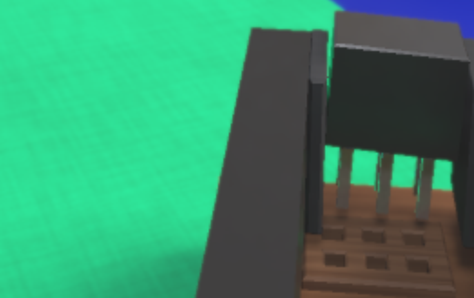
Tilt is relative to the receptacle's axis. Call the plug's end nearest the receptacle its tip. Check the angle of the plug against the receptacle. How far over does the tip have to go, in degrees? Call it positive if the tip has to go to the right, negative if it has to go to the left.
+3°
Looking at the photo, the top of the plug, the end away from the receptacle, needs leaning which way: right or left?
left
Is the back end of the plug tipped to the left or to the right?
right
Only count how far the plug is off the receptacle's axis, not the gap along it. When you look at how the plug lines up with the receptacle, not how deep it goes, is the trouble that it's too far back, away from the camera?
Yes
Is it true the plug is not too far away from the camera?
No
